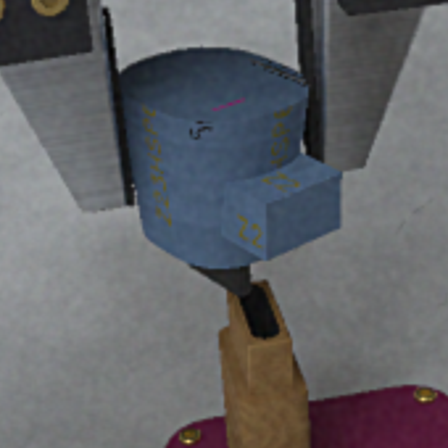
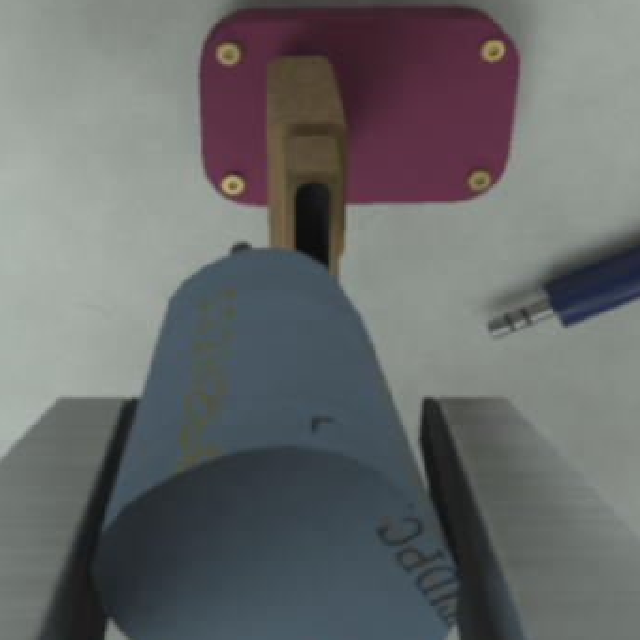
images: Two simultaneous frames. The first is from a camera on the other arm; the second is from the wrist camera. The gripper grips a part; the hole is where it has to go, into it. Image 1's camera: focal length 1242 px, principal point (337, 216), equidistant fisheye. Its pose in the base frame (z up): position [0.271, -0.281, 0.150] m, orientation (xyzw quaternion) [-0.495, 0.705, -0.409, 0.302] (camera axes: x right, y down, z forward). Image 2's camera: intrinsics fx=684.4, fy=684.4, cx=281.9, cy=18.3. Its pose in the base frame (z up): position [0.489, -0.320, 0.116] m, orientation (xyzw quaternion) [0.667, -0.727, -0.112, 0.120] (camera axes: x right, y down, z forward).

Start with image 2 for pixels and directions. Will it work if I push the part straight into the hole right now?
No. Swing the part's back end 2 deg left, pivoting on its leading end. Turn it 29 deg clockwise, as seen from its back end. Move the part 0.6 cm right. Then slide it straight in.

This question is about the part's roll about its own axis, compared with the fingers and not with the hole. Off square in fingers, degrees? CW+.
-29°
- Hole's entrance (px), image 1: (257, 311)
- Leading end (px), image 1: (218, 277)
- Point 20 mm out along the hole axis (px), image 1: (250, 200)
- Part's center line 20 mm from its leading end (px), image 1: (213, 161)
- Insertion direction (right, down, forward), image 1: [0.02, 0.88, 0.48]
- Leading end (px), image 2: (265, 284)
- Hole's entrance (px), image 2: (312, 237)
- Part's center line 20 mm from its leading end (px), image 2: (274, 435)
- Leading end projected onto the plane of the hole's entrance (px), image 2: (265, 242)
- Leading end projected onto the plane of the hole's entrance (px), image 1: (221, 319)
